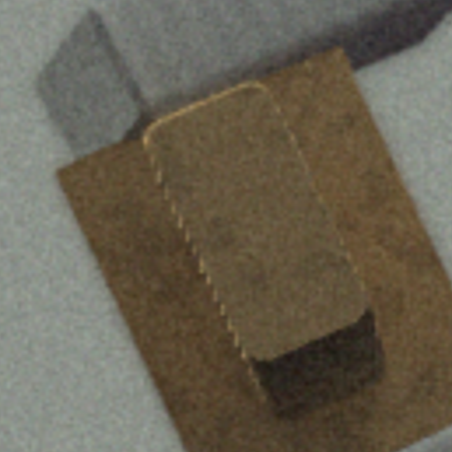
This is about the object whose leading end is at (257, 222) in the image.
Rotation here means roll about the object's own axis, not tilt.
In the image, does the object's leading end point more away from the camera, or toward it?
Toward
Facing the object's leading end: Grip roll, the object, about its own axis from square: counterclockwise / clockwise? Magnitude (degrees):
4° clockwise
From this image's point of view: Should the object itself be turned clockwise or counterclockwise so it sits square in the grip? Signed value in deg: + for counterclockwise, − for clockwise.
+4
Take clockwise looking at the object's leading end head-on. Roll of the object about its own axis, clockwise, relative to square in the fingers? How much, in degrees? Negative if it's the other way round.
+4
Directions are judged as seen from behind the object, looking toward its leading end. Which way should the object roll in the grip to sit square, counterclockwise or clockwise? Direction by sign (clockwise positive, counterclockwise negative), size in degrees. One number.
+4
